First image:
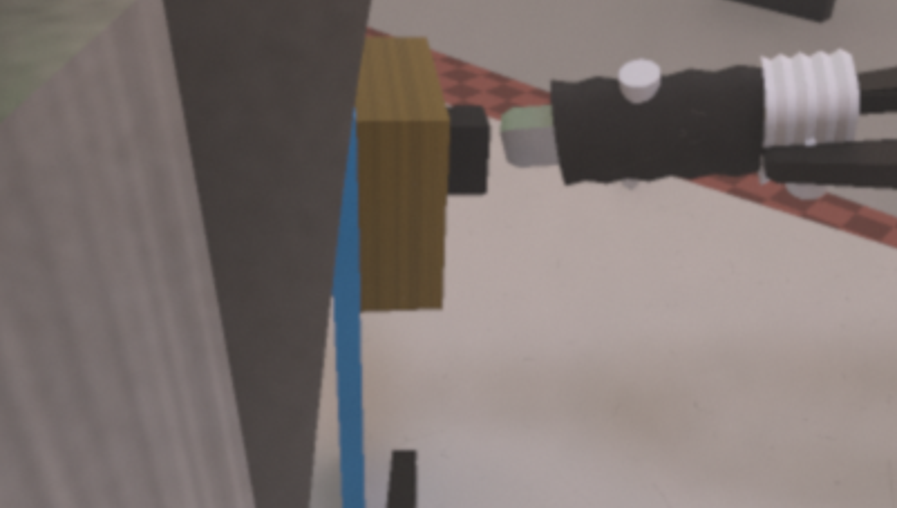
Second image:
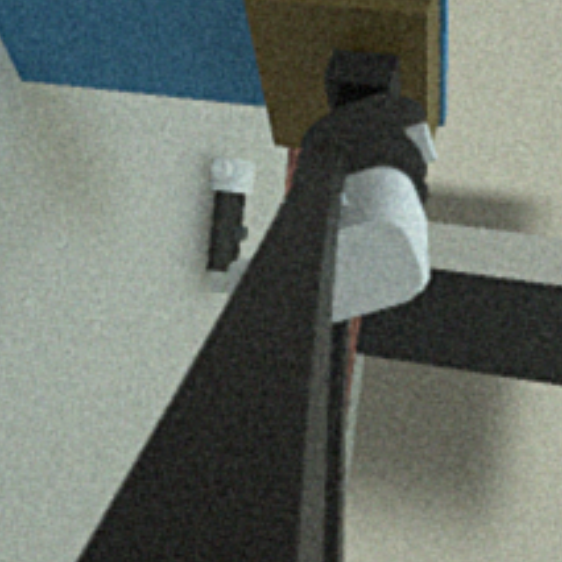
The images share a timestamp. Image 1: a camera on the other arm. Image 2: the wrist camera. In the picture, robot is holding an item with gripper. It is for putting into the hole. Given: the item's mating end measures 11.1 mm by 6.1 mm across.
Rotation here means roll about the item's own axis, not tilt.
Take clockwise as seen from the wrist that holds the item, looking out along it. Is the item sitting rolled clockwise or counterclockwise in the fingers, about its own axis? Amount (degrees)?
counterclockwise, 19.4°
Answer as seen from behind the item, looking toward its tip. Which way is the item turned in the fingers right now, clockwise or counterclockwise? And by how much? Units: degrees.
counterclockwise, 19.4°
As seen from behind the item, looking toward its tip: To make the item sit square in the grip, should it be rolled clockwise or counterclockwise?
clockwise
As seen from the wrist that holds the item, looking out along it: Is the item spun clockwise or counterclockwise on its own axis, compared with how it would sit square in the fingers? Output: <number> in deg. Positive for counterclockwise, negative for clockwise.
19.4
